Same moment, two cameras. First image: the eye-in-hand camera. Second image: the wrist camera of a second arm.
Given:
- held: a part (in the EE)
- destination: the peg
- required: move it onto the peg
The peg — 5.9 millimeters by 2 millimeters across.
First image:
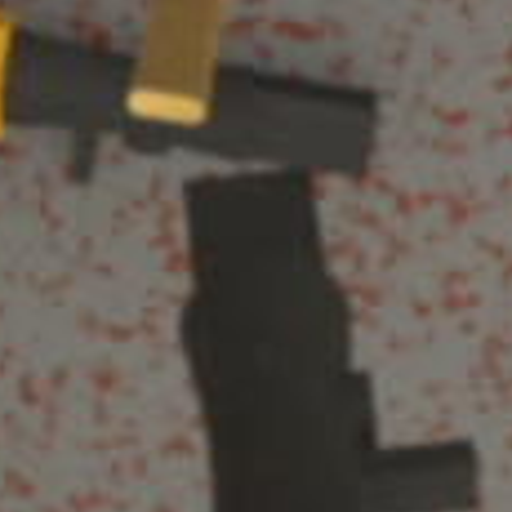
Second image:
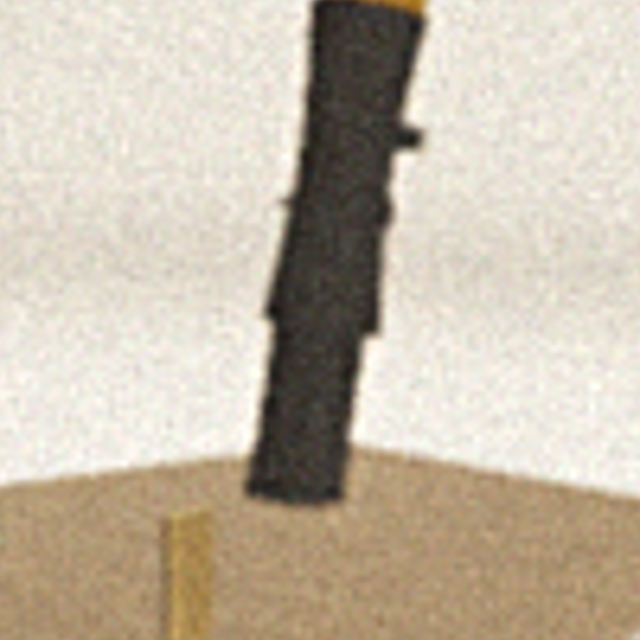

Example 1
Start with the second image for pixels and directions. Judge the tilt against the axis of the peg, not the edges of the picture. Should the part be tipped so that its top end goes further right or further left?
left
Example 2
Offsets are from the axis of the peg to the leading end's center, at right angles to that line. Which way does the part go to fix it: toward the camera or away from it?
Toward the camera, 0.8 mm.
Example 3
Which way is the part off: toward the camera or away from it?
Away from the camera, 0.8 mm.
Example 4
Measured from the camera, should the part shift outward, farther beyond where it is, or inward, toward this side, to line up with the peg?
Inward
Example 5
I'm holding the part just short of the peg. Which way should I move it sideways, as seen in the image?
Left.
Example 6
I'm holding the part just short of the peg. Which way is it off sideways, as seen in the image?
Right.
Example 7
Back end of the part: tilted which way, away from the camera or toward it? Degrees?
Away from the camera, 4°
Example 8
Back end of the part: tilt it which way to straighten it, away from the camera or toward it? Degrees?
Toward the camera, 4°
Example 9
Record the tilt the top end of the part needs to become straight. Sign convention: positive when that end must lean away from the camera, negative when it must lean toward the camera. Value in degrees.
-4°
